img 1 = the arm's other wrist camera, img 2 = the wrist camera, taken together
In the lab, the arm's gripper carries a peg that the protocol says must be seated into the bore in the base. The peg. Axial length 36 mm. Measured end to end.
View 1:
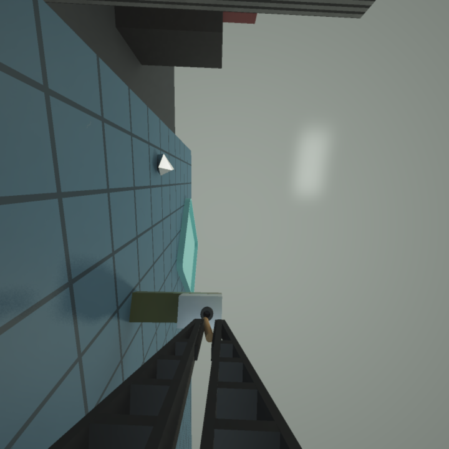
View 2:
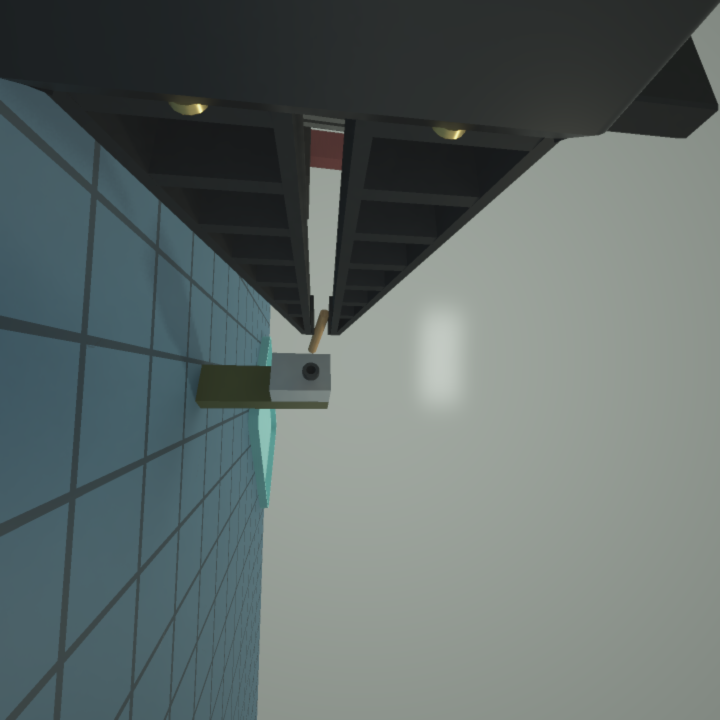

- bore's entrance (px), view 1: x=206, y=314
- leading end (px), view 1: x=205, y=320
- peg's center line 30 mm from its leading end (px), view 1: x=208, y=334
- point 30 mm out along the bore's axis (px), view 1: x=204, y=322
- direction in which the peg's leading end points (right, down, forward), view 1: [-0.16, 0.18, 0.97]
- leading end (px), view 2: x=312, y=349
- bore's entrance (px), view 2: x=311, y=369
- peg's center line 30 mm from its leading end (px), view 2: x=322, y=320
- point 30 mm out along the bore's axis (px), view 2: x=312, y=345
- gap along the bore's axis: 0.0247 m
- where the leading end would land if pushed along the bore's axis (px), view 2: x=311, y=369
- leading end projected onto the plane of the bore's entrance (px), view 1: x=206, y=313
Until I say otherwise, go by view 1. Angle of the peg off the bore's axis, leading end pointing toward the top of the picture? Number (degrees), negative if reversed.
2
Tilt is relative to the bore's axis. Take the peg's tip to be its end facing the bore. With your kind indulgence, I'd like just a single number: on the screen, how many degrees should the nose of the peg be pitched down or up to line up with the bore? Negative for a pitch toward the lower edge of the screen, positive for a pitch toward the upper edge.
-2°
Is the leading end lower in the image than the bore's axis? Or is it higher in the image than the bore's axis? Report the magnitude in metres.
higher, 0.0003 m
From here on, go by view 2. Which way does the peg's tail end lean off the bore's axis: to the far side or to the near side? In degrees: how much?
near side, 1°
